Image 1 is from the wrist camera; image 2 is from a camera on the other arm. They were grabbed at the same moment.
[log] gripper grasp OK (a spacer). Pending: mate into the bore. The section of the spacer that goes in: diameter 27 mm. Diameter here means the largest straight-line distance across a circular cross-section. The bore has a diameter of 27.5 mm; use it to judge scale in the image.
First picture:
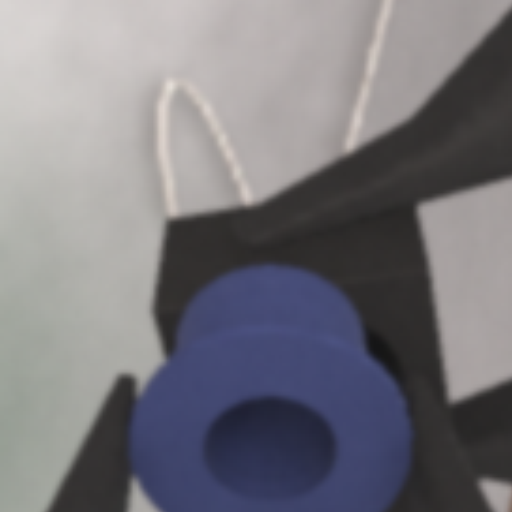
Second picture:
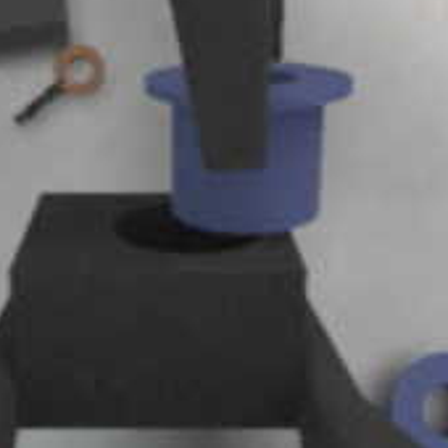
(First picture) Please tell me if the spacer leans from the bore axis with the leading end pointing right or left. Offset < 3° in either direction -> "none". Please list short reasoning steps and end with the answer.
Leading end at (270,345)
20 mm back along its center line: (270,430)
If it were straight, that would be at (270,428)
The difference has a component of 0.0 px left
At about 7.62 px/mm, that's 0.0 / 7.62 = 0.0 mm
Its tail end leans asin(0.0 / 20) = 0° that way
Final answer: none

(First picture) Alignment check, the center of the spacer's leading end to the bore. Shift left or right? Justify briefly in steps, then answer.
Leading end at (270,345), bore at (314,391)
Gap along the axis ≈ 1.7 mm
Pushed straight in, it lands at (270,339)
Its miss has a component of 43.1 px left
Scale that way ≈ 6.76 px/mm
Offset = 43.1 / 6.76 = 6.4 mm
Final answer: right

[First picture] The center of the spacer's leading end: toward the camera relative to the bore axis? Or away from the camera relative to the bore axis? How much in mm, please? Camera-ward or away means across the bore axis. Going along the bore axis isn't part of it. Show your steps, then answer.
The first picture: leading end at (270,345), bore at (314,391)
The second picture: leading end at (245,208), bore at (189,226)
Let g be the gap along the axis, d the offset away from the first picture's camera, and s the offset to the right in the first picture
s ≈ -6.4 mm
In the first picture it looks -7.0 mm out along the axis: 0.58 g + 0.82 d + 0.02 s = -7.0
In the second picture it looks 3.4 mm out along the axis: 0.94 g + 0.04 d - 0.34 s = 3.4
Solving: g = 1.7 mm, d = -9.6 mm
Final answer: toward, 9.6 mm
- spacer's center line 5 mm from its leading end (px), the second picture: (245,182)
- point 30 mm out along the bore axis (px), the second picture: (191,58)
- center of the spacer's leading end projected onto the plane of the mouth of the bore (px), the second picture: (245,217)

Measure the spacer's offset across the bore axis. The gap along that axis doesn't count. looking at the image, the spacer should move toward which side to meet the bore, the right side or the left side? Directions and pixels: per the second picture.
the left side

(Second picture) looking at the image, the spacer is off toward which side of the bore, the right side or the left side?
the right side
